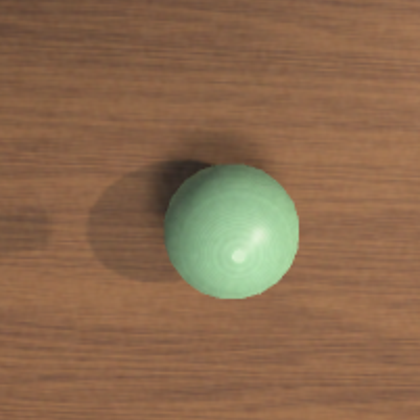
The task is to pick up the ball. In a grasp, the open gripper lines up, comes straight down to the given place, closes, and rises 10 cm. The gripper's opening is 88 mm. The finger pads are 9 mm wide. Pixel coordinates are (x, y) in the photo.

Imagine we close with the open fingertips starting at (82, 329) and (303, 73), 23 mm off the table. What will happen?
It slips out of the fingers as they lift.
